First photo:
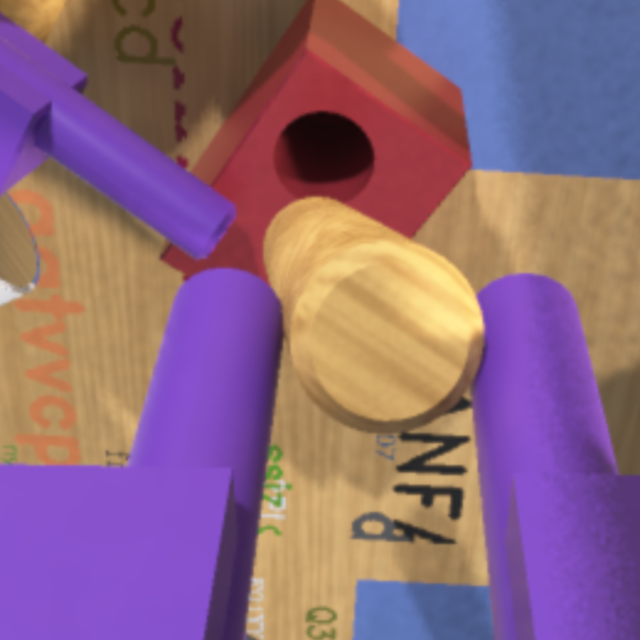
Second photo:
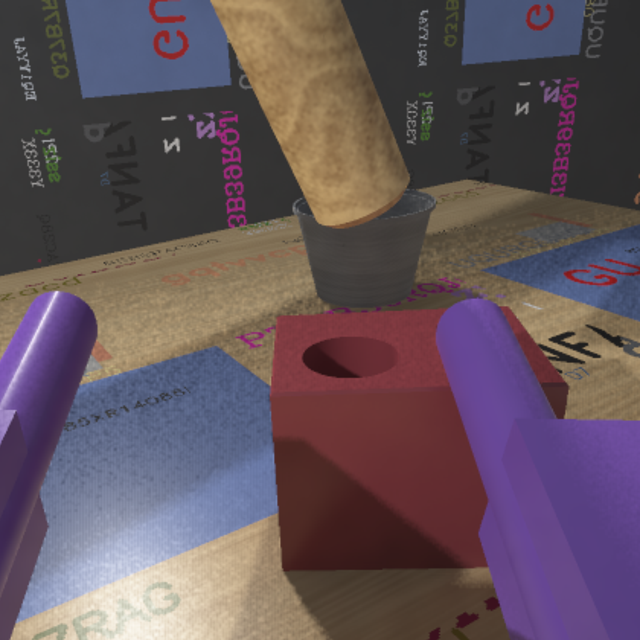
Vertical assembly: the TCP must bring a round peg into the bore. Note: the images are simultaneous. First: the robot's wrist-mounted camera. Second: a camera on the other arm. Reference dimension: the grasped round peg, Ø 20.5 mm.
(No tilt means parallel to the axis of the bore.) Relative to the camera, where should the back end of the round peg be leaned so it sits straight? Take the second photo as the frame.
Away from the camera
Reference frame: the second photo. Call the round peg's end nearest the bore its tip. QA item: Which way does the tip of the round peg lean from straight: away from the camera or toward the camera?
The tip leans 8.8° away from the camera.
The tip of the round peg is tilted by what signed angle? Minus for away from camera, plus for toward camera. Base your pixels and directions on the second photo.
-8.8°
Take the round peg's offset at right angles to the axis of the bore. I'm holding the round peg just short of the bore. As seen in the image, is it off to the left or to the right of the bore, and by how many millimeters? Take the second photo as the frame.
To the right, 3 mm
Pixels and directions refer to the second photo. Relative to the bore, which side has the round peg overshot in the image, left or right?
Right
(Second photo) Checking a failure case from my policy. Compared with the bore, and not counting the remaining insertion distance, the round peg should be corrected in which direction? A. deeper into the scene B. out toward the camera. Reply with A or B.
B
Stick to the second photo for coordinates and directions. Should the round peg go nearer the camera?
Yes
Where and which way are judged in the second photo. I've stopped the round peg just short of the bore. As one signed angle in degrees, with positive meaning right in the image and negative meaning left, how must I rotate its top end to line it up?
22.1°
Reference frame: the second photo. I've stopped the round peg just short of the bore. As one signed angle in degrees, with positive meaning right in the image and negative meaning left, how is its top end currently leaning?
-22.1°
